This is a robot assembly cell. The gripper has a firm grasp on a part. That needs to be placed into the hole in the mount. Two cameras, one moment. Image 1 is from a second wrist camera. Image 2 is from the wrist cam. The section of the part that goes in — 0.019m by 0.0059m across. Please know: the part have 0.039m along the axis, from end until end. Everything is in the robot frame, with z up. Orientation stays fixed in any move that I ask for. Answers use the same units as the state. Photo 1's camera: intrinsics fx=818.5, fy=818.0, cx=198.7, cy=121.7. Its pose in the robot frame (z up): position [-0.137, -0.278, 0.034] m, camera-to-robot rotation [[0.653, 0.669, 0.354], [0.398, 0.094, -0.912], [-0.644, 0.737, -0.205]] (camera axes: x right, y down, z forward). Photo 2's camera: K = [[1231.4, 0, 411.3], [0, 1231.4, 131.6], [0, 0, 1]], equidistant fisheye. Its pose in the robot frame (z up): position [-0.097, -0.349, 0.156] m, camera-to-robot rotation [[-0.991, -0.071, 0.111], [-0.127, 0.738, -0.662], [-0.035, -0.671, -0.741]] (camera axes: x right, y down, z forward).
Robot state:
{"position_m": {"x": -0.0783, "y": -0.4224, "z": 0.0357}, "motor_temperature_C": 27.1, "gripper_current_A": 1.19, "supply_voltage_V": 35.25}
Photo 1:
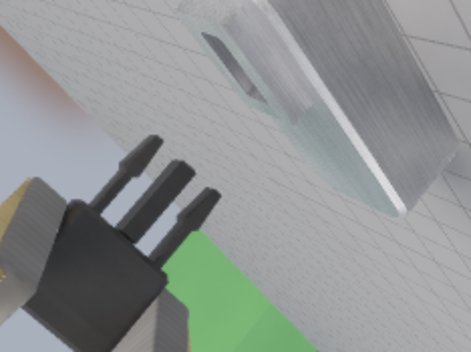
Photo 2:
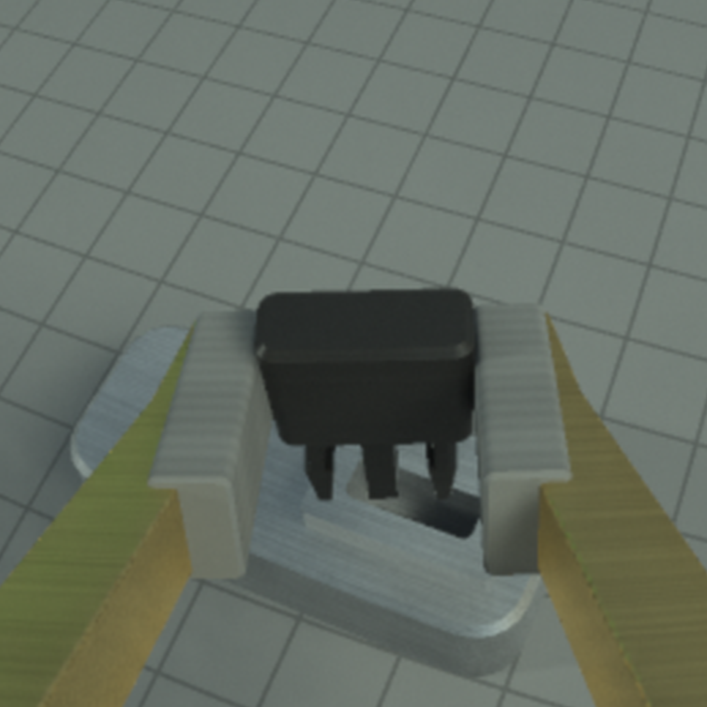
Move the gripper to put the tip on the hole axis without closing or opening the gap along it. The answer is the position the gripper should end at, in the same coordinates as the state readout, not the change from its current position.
{"x": -0.0805, "y": -0.4307, "z": 0.0357}
